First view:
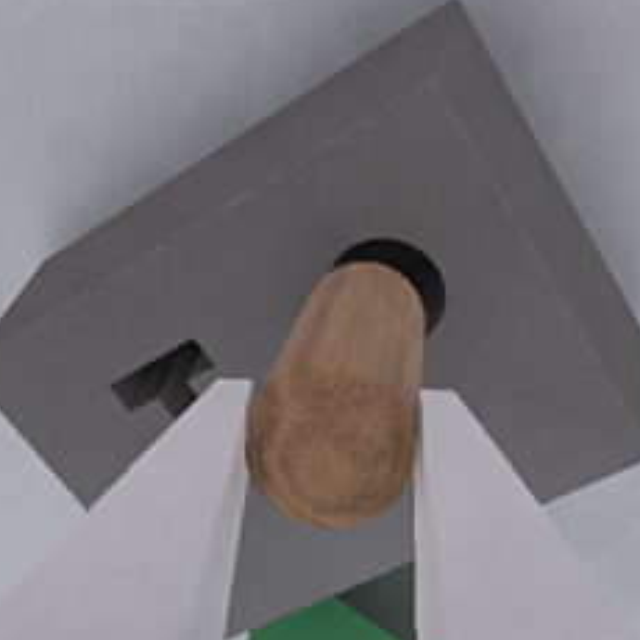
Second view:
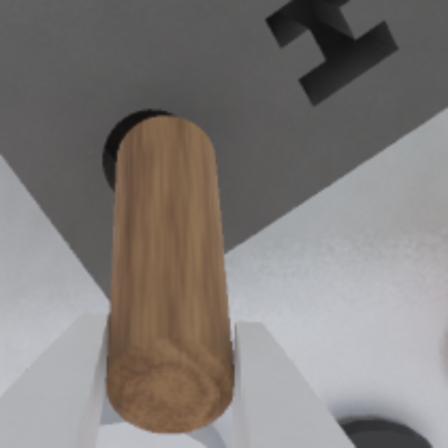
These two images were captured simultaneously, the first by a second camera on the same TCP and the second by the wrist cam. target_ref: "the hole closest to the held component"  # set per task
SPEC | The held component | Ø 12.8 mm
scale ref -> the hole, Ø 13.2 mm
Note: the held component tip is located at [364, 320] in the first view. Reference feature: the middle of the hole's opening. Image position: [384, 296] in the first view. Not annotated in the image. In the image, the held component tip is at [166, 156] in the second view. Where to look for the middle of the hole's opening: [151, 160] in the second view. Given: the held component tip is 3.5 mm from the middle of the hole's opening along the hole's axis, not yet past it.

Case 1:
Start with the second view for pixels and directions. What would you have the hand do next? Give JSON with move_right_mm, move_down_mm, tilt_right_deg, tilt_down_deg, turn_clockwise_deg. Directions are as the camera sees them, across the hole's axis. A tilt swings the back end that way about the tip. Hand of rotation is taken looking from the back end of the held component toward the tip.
{"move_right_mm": -1.7, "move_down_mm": 1.3, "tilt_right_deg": 4, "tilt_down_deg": -15, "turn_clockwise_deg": 0}
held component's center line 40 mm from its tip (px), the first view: [335, 424]
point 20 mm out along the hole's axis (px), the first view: [360, 388]
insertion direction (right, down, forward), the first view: [0.15, -0.62, 0.77]
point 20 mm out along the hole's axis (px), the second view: [162, 200]
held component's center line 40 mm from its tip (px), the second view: [170, 348]
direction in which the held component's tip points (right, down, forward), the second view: [-0.01, -0.72, 0.70]
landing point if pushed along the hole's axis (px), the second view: [164, 150]
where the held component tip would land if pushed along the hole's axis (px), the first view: [369, 305]
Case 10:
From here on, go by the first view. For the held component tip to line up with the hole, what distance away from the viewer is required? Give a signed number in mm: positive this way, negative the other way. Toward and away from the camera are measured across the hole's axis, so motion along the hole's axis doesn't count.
-1.6
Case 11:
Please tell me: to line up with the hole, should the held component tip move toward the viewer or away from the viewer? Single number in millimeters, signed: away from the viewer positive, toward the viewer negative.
-1.6
